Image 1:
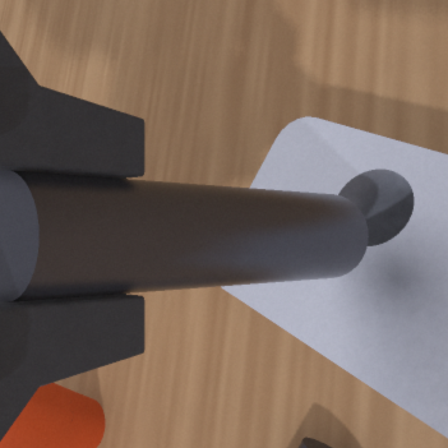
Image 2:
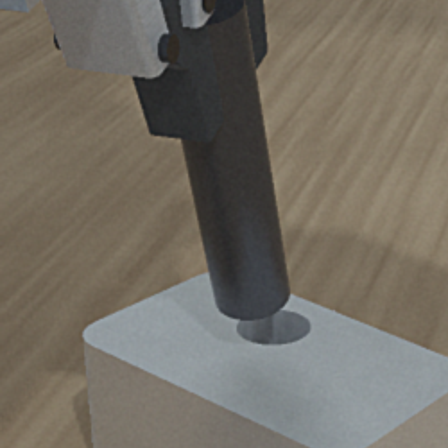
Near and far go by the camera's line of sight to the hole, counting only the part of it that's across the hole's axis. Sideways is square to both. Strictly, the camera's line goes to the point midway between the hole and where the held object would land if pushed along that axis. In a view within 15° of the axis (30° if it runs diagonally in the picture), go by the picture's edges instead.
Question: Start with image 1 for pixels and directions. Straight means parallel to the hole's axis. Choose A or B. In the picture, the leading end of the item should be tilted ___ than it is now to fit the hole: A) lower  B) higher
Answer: A
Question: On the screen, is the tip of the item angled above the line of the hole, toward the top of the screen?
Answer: Yes
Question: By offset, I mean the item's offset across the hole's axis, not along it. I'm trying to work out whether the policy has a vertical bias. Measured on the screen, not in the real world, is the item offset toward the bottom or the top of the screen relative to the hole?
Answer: Bottom
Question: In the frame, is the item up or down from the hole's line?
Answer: It's down from the line in the frame.
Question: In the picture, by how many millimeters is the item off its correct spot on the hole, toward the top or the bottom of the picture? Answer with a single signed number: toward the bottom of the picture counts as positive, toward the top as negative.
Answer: +8.6 mm
